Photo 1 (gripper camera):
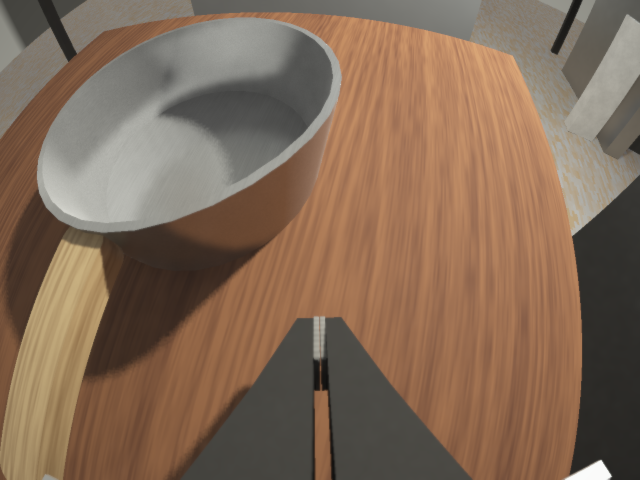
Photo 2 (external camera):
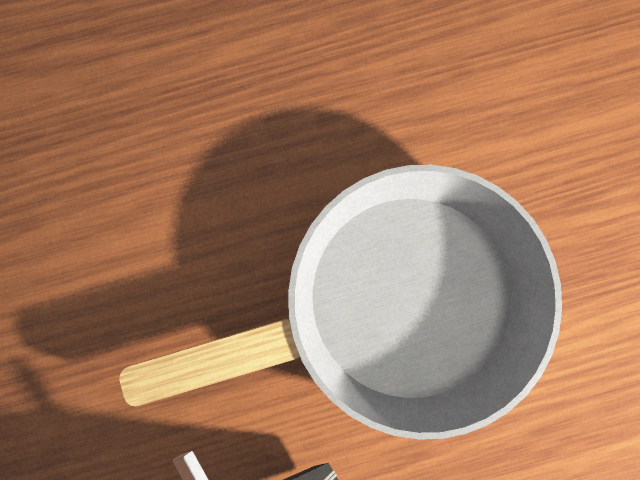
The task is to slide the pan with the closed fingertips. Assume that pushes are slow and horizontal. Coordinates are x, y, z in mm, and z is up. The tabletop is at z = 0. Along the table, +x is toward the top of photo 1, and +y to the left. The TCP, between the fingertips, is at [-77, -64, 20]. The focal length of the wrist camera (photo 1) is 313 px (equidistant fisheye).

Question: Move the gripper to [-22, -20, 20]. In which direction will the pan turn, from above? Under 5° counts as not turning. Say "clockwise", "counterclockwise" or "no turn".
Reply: no turn

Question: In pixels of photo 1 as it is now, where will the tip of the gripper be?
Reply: [216, 198]
